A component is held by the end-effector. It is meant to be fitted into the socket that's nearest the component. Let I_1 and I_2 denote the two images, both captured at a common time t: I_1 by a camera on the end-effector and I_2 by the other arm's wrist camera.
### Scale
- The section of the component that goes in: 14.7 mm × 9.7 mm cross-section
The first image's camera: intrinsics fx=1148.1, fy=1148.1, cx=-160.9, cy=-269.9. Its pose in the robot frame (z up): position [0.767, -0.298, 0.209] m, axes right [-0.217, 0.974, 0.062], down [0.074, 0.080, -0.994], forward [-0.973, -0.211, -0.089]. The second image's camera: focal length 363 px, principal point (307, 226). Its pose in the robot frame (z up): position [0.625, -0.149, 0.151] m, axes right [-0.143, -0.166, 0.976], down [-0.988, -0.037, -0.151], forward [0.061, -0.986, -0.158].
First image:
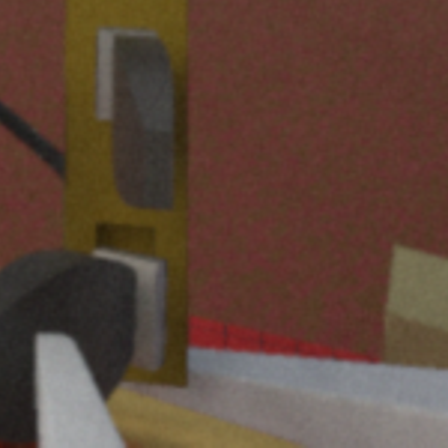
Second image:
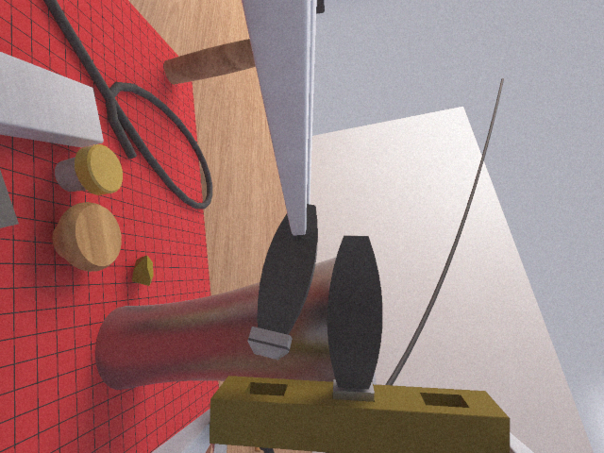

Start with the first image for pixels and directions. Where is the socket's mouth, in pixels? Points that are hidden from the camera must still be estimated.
(125, 270)

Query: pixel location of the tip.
(142, 300)

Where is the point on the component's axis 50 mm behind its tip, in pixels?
(10, 357)

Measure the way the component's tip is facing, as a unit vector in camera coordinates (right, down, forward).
[0.54, 0.26, 0.80]

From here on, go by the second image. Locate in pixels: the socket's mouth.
(266, 388)

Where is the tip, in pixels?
(266, 356)

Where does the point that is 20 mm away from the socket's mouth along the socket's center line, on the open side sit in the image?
(267, 336)

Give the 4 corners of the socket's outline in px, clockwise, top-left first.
(250, 382), (287, 384), (283, 396), (243, 393)

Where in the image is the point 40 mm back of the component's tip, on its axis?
(292, 257)

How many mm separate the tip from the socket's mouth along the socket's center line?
12.8 mm

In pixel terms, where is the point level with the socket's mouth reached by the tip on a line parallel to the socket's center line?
(265, 391)

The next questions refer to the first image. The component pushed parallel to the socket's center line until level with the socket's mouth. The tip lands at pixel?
(136, 271)

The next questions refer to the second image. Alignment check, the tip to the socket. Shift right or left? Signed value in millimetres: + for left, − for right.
-0.3

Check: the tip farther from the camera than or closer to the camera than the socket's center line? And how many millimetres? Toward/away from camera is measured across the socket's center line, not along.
Closer, 1.8 mm

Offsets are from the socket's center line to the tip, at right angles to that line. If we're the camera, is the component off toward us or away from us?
toward us

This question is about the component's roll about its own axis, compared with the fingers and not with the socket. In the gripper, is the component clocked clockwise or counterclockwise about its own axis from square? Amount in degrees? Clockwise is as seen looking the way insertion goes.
Clockwise, 4 degrees

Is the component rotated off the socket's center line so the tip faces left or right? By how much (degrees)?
Left, 14 degrees

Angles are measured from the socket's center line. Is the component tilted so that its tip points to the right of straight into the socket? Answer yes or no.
no

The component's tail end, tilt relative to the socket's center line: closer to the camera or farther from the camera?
Farther
